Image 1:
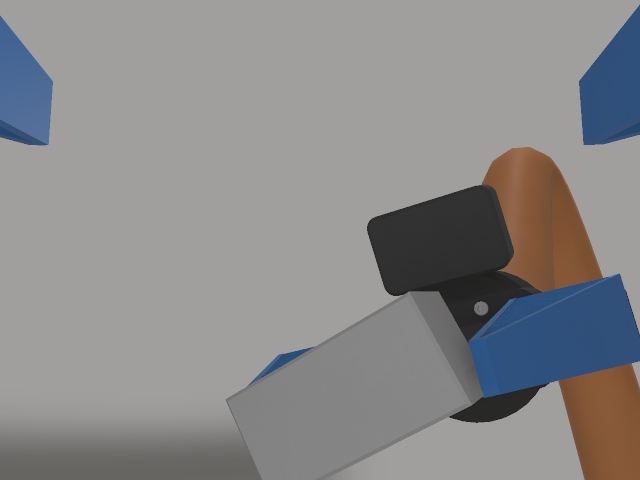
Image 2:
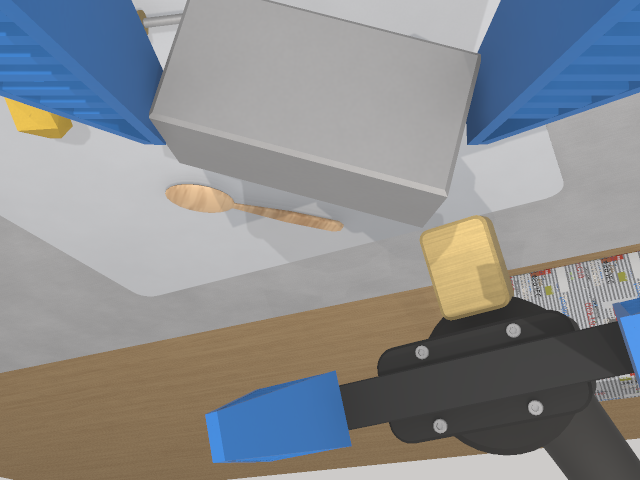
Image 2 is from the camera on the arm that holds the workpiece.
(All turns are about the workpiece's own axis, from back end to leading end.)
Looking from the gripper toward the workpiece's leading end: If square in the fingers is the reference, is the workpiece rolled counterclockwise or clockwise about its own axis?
clockwise
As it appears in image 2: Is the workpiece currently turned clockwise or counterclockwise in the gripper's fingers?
clockwise
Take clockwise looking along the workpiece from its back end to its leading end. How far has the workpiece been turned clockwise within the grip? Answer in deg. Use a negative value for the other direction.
15
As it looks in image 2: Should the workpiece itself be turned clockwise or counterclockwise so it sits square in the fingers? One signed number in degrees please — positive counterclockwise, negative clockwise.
15
